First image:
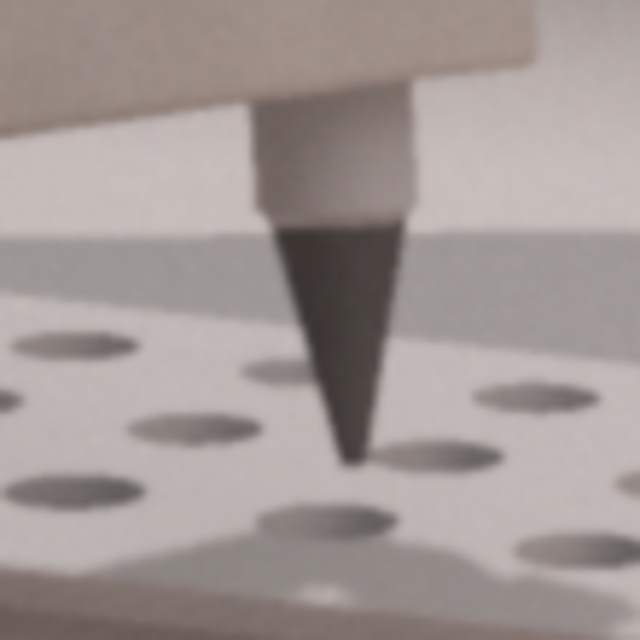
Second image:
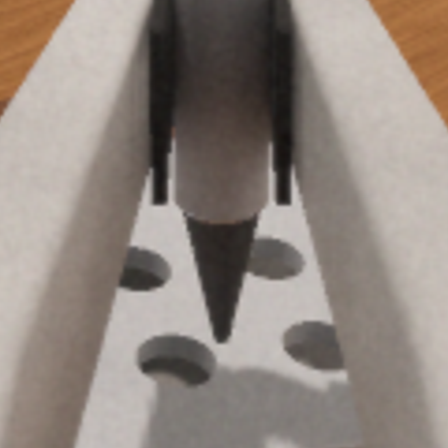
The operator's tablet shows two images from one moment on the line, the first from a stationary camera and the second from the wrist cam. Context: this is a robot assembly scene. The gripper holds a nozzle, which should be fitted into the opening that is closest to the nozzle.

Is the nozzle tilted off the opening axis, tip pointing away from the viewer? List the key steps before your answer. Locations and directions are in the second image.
If it were straight, the nozzle would be seen about 55° from end-on
It's seen about 58° from end-on
Its upper end leans 58 - 55 = 3° away from the viewer, so its tip points toward the viewer
=> No
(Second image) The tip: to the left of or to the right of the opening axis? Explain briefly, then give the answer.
Tip at (221, 338), opening at (176, 360)
Gap along the axis ≈ 5.8 mm
Pushed straight in, it lands at (215, 378)
Its miss has a component of 41.3 px to the right
Scale that way ≈ 7.97 px/mm
Offset = 41.3 / 7.97 = 5.2 mm
=> Right
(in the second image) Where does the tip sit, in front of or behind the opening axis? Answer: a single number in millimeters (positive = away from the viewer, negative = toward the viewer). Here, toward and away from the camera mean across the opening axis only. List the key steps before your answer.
The second image: tip at (221, 338), opening at (176, 360)
The first image: tip at (353, 466), opening at (327, 521)
Let g be the gap along the axis, d the offset away from the second image's camera, and s the offset to the right in the second image
s ≈ 5.2 mm
In the second image it looks 3.3 mm out along the axis: 0.81 g + 0.59 d - 0.01 s = 3.3
In the first image it looks 1.8 mm across the axis (right is positive): 0.74 d + 0.67 s = 1.8
Solving: g = 5.8 mm, d = -2.3 mm
=> -2.3
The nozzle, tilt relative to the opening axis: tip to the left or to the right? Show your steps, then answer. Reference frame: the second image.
Tip at (221, 338)
30 mm back along its center line: (221, 113)
If it were straight, that would be at (255, 122)
The difference has a component of 34.5 px to the left
At about 8.4 px/mm, that's 34.5 / 8.4 = 4.1 mm
Its upper end leans asin(4.1 / 30) = 8° that way, so its tip points to the right
=> Right
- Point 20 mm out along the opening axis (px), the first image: (326, 260)
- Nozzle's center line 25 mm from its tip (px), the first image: (332, 126)
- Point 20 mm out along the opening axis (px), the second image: (196, 221)
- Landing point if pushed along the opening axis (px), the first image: (353, 541)
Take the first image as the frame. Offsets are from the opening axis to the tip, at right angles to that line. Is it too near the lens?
Yes
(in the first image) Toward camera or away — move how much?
5.3 mm away from the camera.
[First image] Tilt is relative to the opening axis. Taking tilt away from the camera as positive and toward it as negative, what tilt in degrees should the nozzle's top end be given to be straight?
-8°
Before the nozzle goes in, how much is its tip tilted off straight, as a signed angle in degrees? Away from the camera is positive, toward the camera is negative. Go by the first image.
-8°
